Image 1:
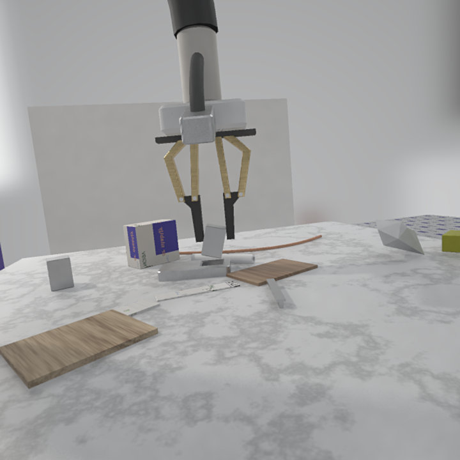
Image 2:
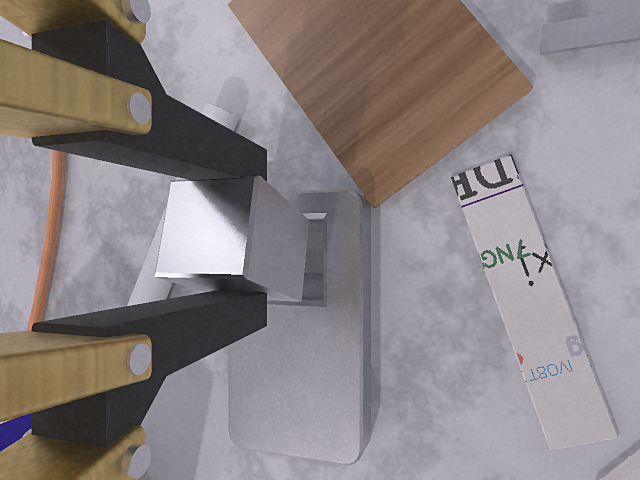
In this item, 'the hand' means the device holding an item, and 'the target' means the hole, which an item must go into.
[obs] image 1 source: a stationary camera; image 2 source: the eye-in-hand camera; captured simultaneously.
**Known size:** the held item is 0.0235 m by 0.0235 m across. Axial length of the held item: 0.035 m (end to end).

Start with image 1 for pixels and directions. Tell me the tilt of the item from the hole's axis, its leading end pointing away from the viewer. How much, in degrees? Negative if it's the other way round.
1

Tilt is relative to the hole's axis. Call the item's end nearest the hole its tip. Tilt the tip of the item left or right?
Right
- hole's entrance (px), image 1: (212, 262)
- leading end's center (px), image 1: (211, 254)
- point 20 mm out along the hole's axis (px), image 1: (210, 245)
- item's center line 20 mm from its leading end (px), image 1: (214, 238)
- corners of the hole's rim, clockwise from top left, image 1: (202, 260), (223, 259), (222, 264), (200, 265)
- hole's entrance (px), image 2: (283, 259)
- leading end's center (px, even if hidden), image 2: (268, 260)
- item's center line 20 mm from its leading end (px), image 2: (235, 242)
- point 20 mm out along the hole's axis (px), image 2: (253, 261)
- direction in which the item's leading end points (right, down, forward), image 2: [0.31, 0.26, 0.92]
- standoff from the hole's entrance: 9 mm
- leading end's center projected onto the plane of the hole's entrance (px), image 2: (280, 259)
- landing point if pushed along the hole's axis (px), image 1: (212, 262)
